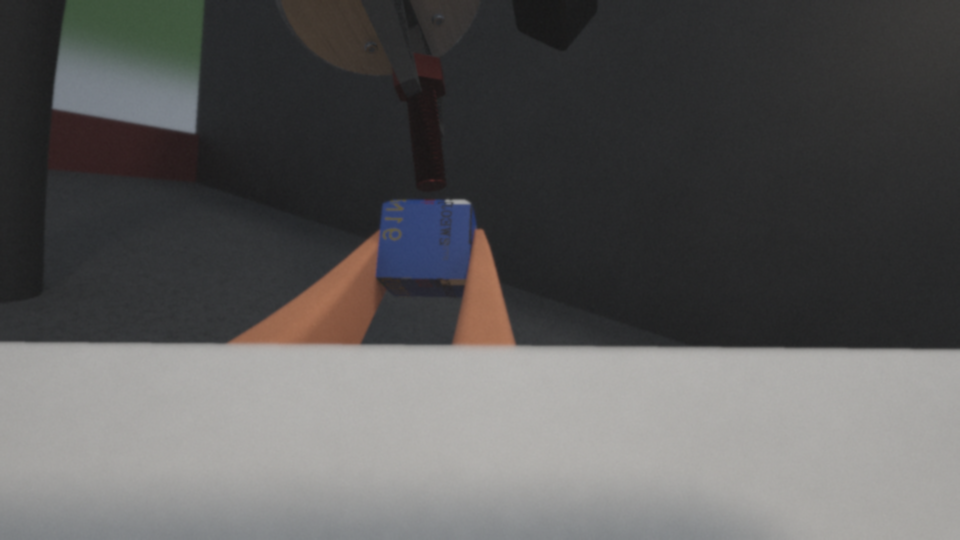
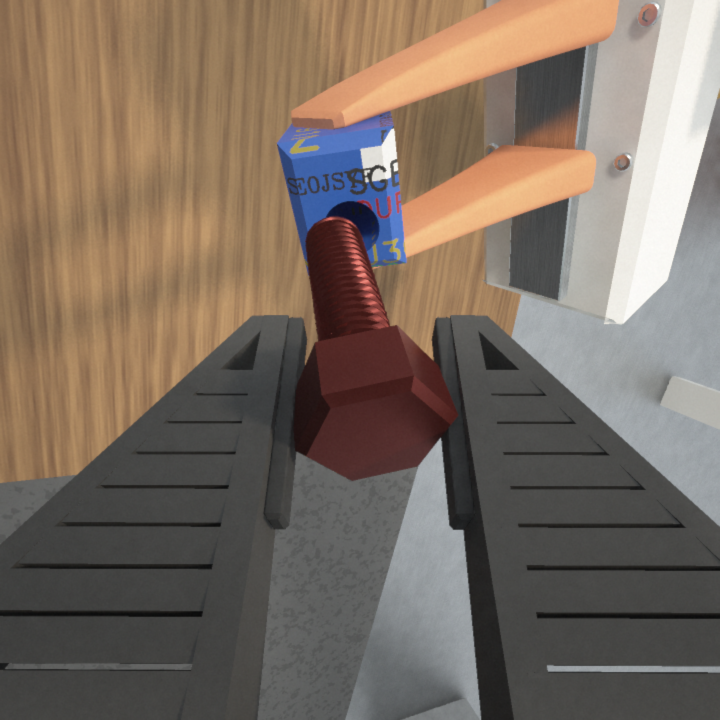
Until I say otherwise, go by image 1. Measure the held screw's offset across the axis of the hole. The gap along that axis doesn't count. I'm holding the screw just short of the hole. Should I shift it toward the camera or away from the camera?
I should shift it toward the camera.

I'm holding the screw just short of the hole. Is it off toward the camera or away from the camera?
It's off away from the camera.

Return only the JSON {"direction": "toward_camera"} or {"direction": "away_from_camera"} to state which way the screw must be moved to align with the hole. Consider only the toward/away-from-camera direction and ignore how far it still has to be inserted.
{"direction": "toward_camera"}

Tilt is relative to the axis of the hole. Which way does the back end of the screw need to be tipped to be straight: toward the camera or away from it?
The back end needs to be tipped away from the camera.

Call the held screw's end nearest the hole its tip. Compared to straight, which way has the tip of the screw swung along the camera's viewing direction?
Away from the camera

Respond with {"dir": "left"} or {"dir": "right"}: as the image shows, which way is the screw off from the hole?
{"dir": "right"}

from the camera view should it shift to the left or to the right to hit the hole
to the left

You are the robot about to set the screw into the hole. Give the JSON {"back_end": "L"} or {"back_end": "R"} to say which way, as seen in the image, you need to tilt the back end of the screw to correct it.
{"back_end": "R"}

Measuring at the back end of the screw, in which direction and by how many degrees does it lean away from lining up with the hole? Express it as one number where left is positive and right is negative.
+10.2°

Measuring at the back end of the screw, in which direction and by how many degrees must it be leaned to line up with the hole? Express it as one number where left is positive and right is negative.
-10.2°
